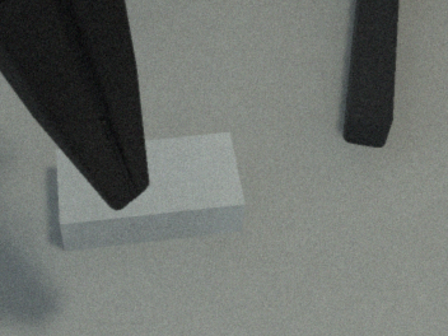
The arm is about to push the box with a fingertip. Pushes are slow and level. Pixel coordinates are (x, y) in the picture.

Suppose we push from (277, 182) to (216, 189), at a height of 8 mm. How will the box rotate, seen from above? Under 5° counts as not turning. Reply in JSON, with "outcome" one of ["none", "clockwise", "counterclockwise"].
{"outcome": "none"}
